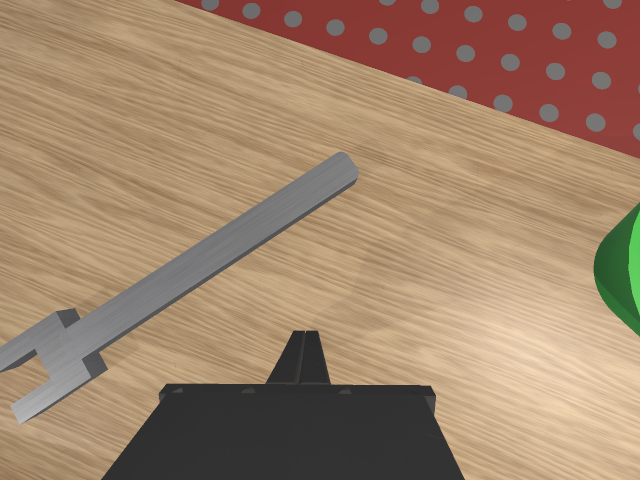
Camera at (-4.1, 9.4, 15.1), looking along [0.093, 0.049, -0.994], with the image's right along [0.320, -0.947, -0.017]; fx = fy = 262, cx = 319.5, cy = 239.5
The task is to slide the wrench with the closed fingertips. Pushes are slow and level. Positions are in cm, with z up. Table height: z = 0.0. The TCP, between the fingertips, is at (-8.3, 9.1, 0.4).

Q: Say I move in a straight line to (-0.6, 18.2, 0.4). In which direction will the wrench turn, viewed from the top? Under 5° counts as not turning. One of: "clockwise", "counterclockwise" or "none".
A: counterclockwise
